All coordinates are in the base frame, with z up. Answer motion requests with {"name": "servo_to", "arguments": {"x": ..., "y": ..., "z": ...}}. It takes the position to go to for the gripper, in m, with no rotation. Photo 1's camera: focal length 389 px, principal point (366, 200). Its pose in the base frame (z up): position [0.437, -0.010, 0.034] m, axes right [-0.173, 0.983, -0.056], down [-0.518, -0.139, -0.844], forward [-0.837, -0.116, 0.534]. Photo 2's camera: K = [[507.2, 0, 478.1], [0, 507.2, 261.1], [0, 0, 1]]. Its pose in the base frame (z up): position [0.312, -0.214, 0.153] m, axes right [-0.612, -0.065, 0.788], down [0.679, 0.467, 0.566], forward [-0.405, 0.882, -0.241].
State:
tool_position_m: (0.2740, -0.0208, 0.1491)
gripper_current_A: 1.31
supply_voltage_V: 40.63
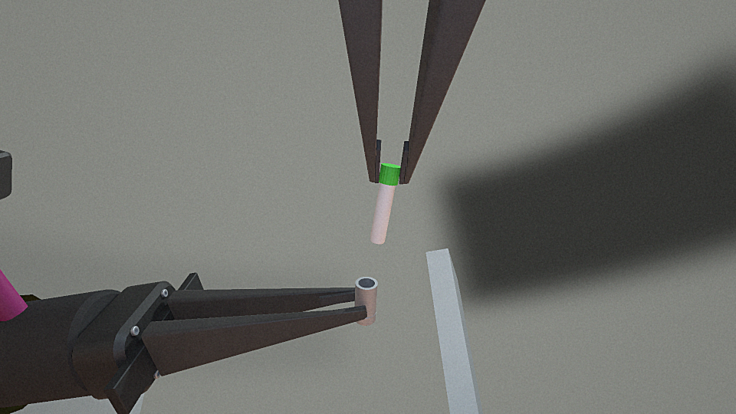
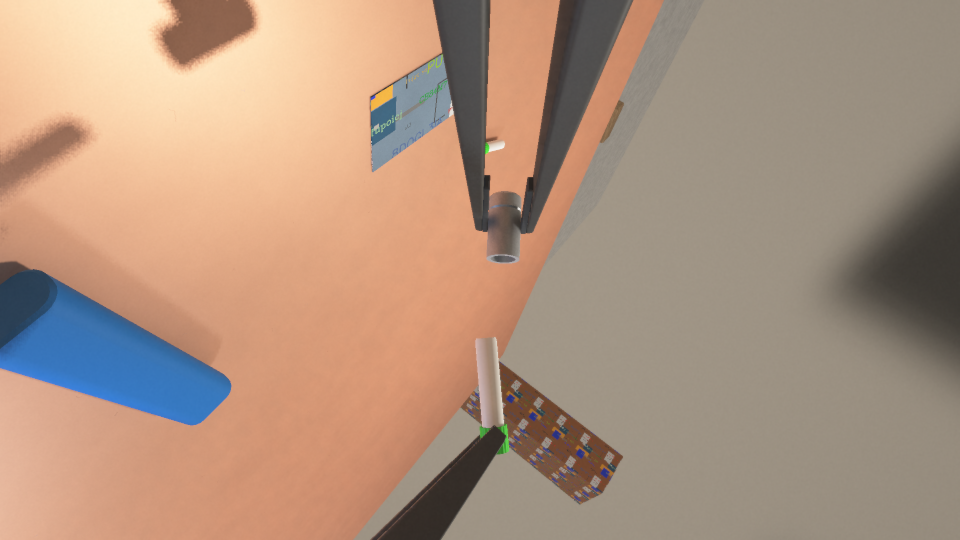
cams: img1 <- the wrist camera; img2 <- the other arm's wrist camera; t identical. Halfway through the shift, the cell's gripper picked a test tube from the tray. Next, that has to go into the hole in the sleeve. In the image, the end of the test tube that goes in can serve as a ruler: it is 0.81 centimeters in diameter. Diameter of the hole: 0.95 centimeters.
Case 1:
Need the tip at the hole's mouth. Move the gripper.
{"name": "servo_to", "arguments": {"x": 0.2482, "y": -0.0317, "z": 0.1366}}
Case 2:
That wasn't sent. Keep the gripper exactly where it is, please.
{"name": "servo_to", "arguments": {"x": 0.2740, "y": -0.0208, "z": 0.1491}}
